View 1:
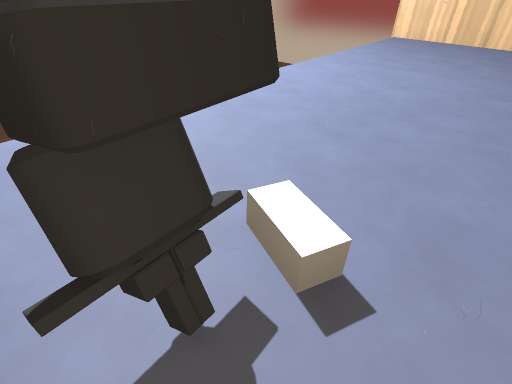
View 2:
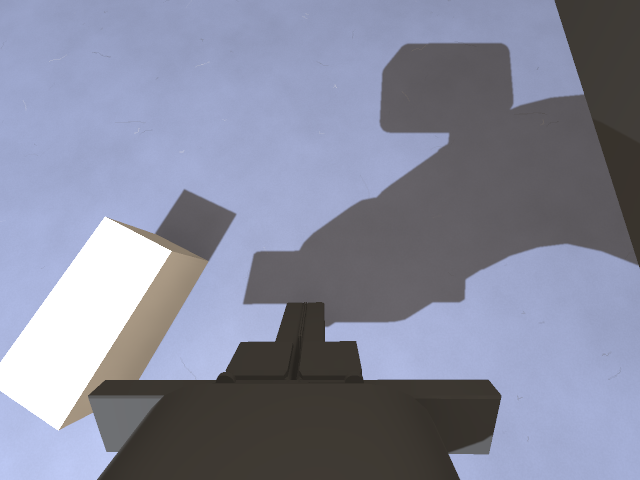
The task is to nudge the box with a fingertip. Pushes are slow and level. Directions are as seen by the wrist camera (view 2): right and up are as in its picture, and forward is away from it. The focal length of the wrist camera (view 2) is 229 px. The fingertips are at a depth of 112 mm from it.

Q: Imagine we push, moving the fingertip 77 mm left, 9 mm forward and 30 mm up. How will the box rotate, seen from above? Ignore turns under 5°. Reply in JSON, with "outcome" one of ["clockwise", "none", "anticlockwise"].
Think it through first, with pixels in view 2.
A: The push goes from [306, 320] to [162, 257].
In view 2, it goes mostly left.
The center of mass is at [118, 310]. Projected to the push's height, it's at [128, 309].
The push's line passes above the center of mass.
Pushing left, above the center of mass, turns it counterclockwise.
Answer: {"outcome": "anticlockwise"}
